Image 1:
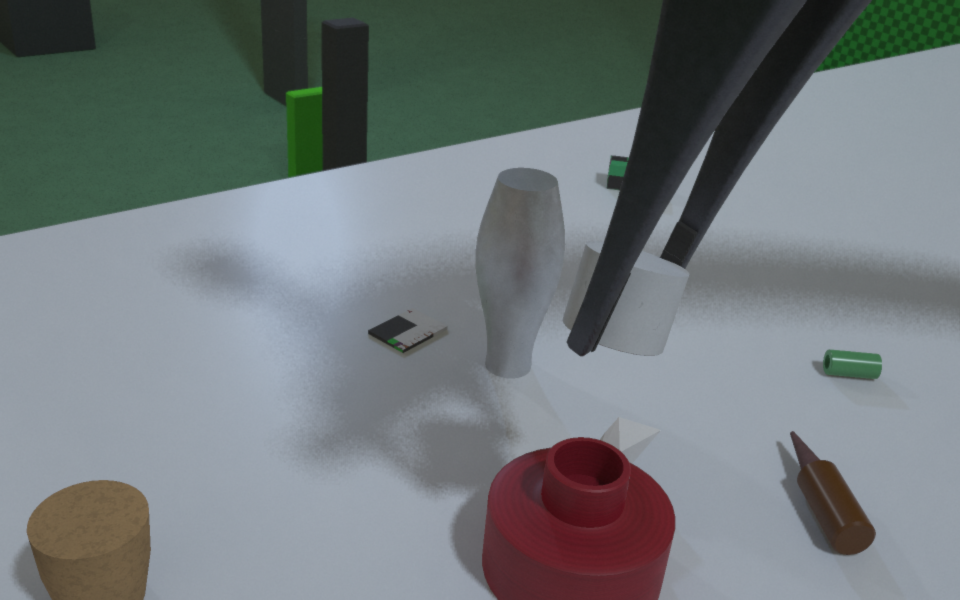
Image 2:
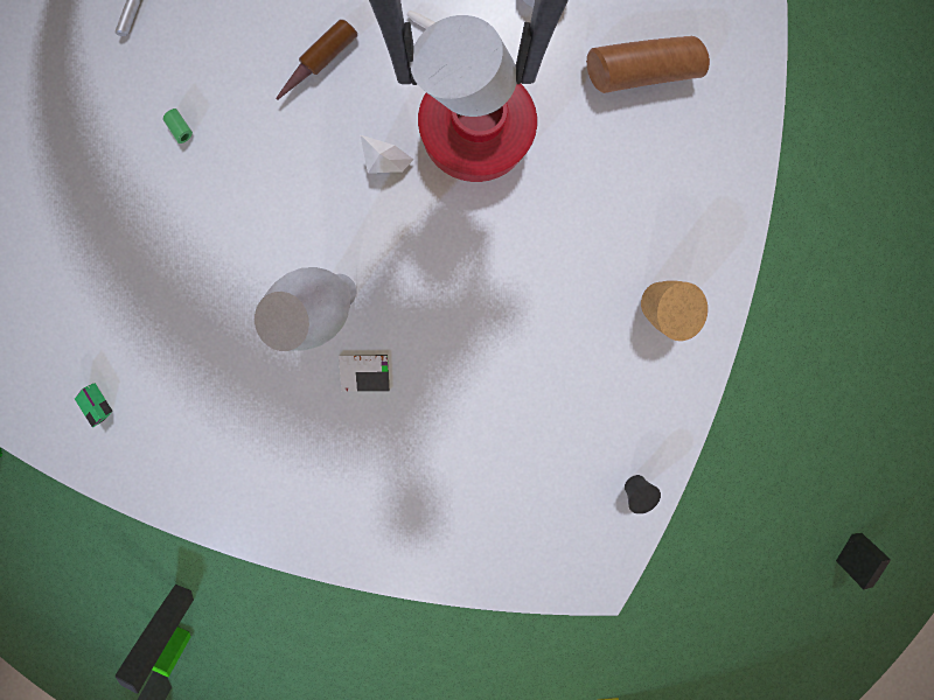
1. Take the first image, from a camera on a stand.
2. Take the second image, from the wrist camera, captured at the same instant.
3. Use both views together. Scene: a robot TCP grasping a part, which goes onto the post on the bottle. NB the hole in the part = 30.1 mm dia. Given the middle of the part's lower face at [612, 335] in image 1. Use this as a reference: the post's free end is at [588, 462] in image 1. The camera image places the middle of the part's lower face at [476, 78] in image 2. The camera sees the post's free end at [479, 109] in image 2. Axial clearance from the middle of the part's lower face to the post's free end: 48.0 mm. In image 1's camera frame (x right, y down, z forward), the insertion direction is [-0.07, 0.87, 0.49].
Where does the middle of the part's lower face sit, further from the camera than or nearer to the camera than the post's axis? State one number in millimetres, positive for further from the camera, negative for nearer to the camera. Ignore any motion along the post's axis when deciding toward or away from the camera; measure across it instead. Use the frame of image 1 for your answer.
3.6
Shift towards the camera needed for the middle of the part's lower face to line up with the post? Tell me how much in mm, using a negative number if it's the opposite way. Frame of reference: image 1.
3.6
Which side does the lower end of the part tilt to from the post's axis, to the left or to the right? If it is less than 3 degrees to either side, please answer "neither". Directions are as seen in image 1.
left
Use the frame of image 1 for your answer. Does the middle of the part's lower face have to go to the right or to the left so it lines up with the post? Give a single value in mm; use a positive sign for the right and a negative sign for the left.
-0.8
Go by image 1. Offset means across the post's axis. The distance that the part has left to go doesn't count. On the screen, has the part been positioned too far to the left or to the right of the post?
It has been positioned too far to the right.
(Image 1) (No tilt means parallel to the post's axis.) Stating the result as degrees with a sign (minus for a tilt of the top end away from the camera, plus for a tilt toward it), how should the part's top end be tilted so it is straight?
+16.3°
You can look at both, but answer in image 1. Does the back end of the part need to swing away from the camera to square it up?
No
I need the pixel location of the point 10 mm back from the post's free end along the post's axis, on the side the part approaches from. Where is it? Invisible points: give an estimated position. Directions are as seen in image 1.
[592, 438]
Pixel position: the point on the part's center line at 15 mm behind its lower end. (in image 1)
[627, 290]
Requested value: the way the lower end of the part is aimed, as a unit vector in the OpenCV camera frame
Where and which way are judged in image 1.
[-0.26, 0.93, 0.25]
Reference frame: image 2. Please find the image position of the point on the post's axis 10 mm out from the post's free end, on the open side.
[480, 103]
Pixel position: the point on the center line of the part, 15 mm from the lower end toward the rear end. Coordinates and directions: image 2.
[464, 65]
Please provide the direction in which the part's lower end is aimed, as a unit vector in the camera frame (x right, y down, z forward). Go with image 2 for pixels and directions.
[0.29, -0.26, 0.92]
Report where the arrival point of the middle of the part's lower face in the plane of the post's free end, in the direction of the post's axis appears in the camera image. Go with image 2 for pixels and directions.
[472, 111]
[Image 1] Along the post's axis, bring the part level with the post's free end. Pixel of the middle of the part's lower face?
[592, 456]
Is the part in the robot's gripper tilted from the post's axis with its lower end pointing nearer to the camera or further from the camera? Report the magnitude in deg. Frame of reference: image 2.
3.0 degrees further
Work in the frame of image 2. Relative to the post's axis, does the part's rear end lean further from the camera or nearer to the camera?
nearer
